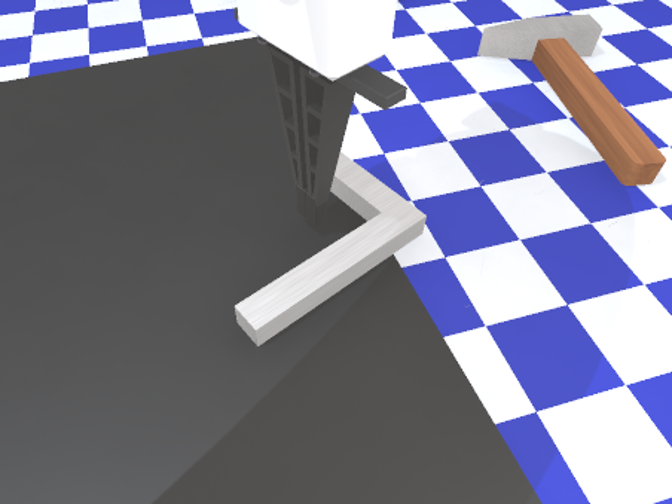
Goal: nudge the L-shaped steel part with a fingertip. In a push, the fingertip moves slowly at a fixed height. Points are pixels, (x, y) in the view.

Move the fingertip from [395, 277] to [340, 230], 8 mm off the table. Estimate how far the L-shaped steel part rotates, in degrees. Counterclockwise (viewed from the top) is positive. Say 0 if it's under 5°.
0
